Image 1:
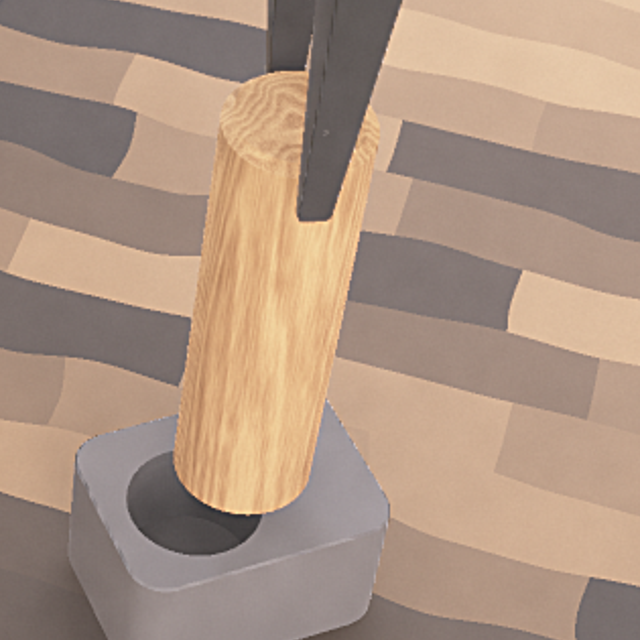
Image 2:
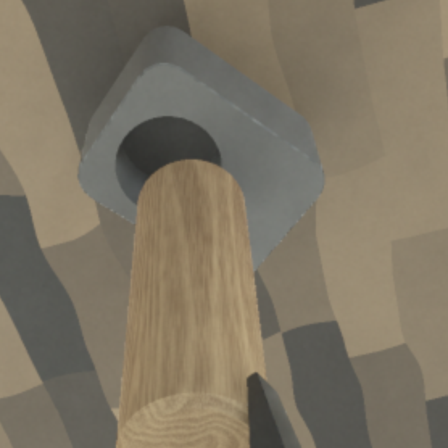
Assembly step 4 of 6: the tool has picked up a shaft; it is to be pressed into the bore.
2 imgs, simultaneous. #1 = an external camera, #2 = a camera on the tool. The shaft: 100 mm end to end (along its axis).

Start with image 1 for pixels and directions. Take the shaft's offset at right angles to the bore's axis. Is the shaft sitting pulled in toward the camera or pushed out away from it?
Pushed out away from the camera, 2.9 mm.

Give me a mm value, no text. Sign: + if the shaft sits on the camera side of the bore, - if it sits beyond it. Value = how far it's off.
-2.9

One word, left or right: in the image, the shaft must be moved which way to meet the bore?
left

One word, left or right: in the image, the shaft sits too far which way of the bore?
right
